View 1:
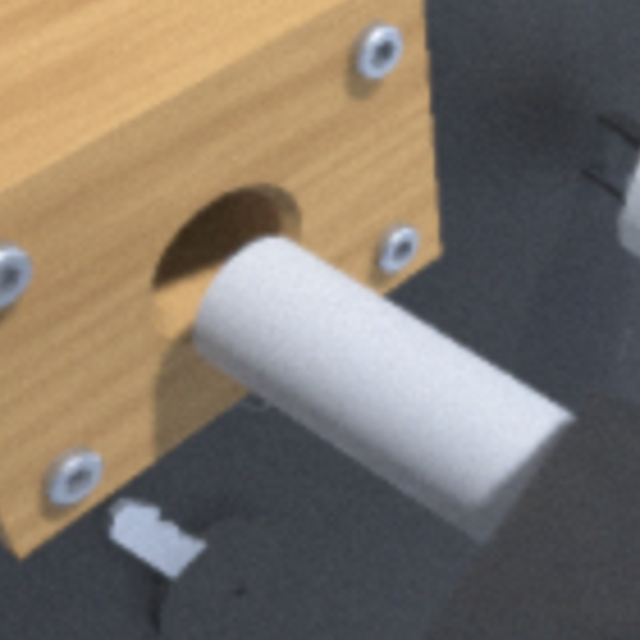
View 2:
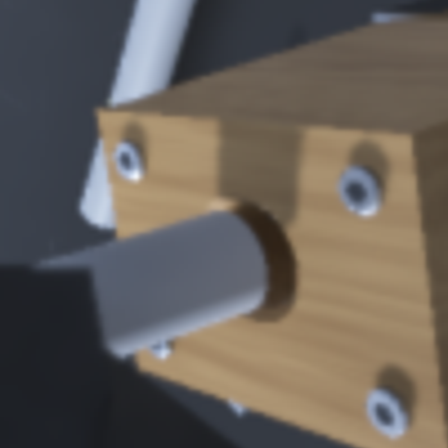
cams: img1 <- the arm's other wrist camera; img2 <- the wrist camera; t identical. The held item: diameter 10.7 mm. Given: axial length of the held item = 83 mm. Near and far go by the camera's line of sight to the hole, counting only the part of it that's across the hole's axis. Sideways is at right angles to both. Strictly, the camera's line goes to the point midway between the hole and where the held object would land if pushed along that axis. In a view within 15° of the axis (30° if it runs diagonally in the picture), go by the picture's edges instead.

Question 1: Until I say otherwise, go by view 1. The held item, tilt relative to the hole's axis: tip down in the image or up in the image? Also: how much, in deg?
Down, 4 degrees

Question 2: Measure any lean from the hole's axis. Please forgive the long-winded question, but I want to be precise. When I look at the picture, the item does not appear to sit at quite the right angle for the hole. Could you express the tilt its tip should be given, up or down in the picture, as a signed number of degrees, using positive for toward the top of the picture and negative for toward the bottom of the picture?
+4°

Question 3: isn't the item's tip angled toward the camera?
yes

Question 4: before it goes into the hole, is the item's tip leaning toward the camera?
yes

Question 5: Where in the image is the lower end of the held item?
(248, 299)

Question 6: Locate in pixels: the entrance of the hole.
(228, 264)

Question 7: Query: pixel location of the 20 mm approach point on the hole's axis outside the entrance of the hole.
(411, 404)

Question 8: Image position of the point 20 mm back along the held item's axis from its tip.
(453, 431)

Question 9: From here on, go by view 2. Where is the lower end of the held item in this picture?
(230, 260)

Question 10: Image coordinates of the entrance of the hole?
(246, 259)

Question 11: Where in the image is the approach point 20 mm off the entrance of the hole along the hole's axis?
(103, 322)

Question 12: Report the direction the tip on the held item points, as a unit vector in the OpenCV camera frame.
[0.88, -0.19, 0.43]

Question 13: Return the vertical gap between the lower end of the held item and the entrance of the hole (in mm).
3.1 mm

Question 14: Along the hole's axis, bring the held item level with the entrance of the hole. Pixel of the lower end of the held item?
(251, 251)

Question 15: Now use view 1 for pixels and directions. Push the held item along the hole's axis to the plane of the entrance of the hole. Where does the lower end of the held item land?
(221, 279)
